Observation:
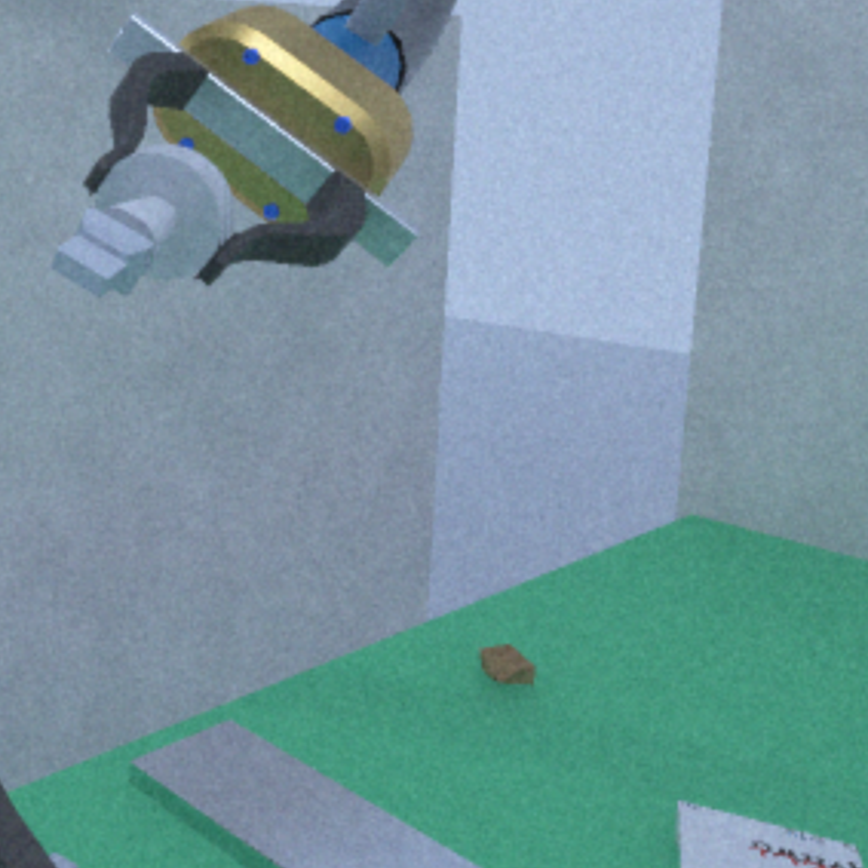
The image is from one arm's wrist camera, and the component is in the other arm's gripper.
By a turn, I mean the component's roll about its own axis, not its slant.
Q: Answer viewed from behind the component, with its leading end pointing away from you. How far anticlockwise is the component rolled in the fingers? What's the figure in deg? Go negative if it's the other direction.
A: -11
